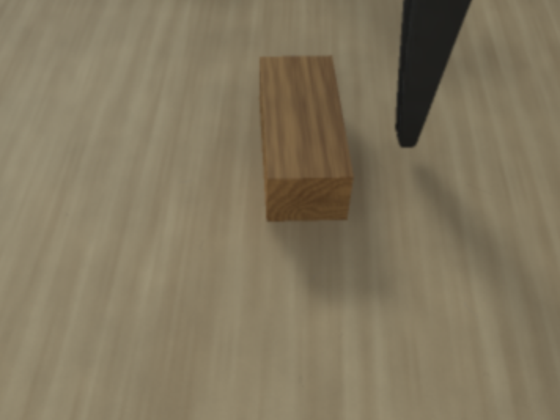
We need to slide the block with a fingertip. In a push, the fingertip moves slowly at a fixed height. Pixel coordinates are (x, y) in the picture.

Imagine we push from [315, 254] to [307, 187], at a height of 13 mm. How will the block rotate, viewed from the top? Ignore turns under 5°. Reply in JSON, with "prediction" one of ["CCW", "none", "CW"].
{"prediction": "none"}
